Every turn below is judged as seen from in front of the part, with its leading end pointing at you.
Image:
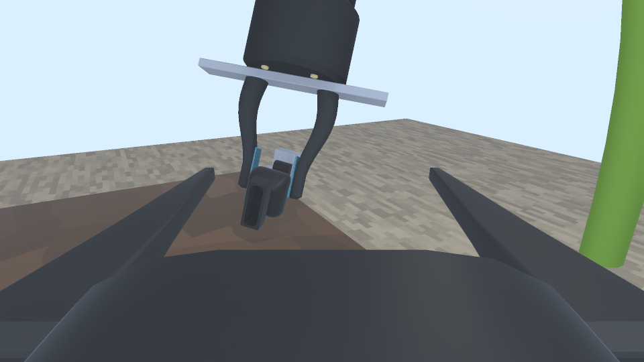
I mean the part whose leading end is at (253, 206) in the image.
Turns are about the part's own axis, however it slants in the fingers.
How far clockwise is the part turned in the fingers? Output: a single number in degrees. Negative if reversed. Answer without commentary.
4.3

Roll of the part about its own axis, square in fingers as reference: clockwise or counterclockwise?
Clockwise
